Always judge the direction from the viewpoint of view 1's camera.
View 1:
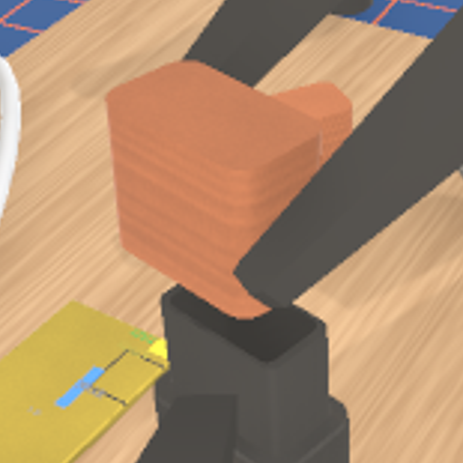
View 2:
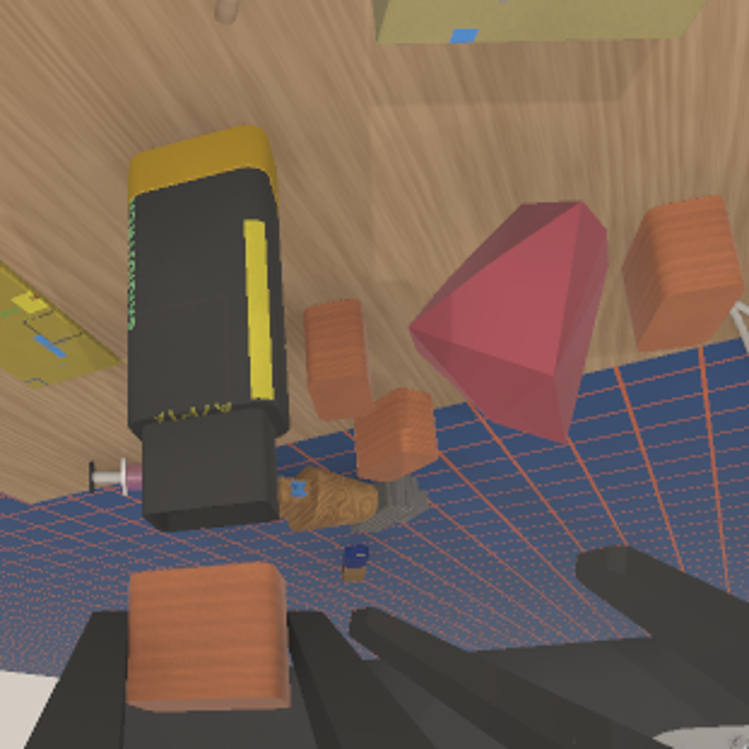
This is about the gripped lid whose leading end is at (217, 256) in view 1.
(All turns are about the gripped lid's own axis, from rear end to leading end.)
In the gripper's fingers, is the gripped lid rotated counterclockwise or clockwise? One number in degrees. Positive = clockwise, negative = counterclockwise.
-19.0
